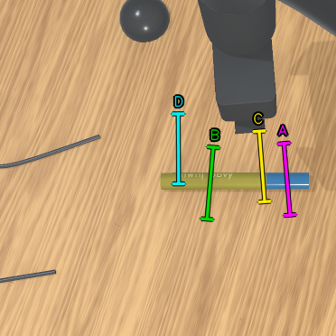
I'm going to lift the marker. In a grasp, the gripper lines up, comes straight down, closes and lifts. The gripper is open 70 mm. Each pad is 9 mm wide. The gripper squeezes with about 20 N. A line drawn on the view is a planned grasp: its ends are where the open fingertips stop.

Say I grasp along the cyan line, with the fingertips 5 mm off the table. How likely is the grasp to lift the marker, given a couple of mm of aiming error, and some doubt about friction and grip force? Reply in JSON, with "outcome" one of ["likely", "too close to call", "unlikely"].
{"outcome": "unlikely"}
